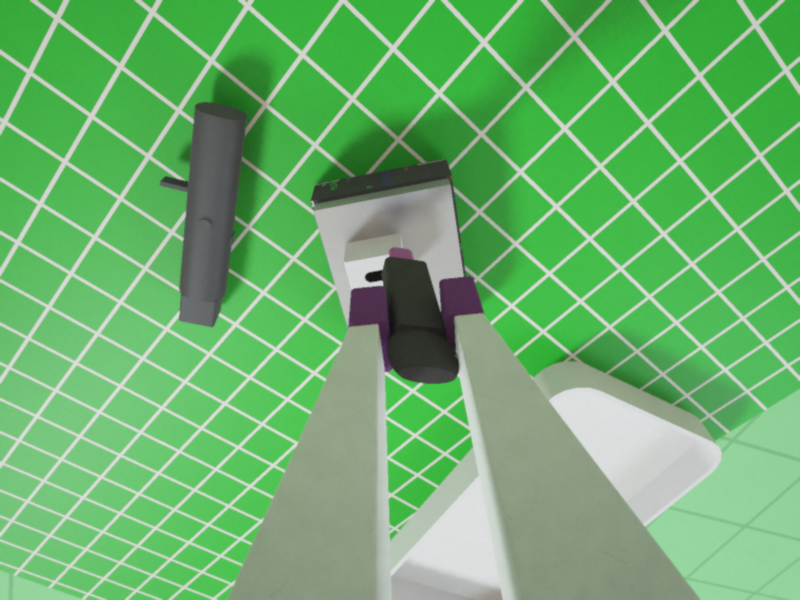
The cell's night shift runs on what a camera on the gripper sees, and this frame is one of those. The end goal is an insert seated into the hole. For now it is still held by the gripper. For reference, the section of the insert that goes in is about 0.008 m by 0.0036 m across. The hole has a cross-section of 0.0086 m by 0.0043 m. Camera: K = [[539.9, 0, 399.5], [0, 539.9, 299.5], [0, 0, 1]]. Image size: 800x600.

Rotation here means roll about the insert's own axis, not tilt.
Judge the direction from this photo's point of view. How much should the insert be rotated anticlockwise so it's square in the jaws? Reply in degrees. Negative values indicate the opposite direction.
17
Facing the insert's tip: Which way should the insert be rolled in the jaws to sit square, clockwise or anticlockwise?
Clockwise
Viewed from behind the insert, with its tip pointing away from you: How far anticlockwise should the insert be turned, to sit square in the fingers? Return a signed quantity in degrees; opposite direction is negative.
17
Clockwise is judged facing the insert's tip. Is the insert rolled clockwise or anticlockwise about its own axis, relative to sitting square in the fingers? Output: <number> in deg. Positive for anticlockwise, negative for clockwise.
17
